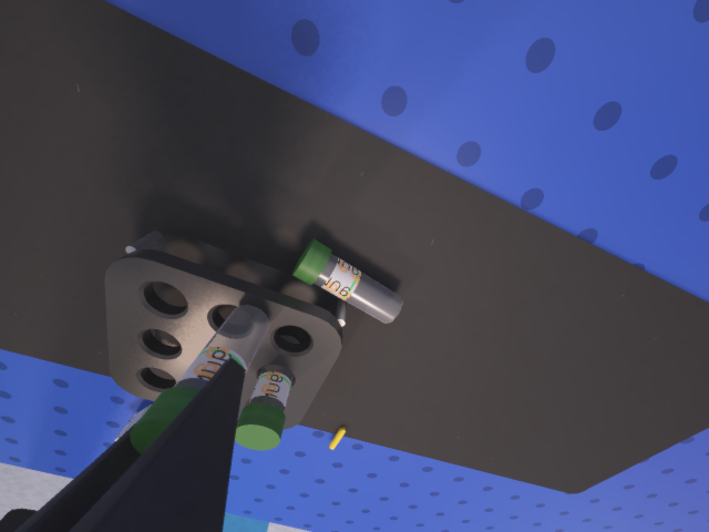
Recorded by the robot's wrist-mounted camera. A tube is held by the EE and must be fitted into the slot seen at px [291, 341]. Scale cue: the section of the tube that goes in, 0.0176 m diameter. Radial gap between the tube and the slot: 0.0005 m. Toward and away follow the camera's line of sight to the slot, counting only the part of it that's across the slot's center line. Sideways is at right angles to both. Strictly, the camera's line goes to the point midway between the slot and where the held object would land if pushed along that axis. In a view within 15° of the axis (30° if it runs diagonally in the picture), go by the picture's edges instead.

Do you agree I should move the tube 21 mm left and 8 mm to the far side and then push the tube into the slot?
No. That move goes the wrong way. Swing the tube's rear end 2 deg right and 5 deg to the far side, pivoting on its tip. Move the tube 21 mm right and 8 mm to the far side. Then push it straight in.
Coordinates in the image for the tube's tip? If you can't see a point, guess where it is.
[250, 320]
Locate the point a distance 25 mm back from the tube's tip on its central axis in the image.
[226, 359]
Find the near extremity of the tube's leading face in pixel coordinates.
[255, 307]
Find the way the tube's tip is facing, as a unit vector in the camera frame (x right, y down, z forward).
[0.02, -0.44, 0.90]
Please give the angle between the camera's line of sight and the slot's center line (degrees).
46 deg
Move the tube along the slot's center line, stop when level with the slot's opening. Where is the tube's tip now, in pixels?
[253, 315]
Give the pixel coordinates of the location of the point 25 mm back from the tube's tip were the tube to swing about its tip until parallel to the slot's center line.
[227, 363]
